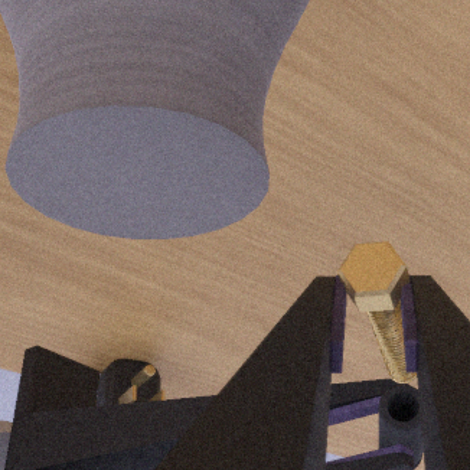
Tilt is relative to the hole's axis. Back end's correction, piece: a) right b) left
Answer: a

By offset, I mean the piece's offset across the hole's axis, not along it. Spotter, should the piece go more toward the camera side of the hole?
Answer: Yes

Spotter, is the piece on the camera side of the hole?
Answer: No
